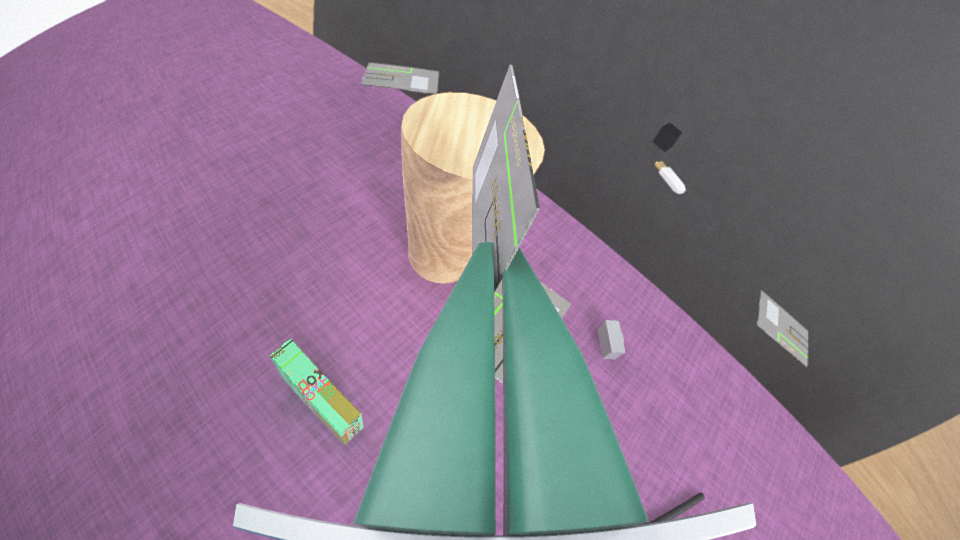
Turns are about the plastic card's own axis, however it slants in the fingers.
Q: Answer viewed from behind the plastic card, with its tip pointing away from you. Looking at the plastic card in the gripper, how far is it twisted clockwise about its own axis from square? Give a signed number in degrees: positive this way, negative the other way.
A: +16
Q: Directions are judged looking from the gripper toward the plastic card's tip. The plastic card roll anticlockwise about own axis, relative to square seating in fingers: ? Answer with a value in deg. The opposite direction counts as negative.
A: -16
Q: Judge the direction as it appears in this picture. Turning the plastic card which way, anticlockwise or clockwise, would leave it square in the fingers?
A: anticlockwise
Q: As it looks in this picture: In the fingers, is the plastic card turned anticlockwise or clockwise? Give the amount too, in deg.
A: 16° clockwise
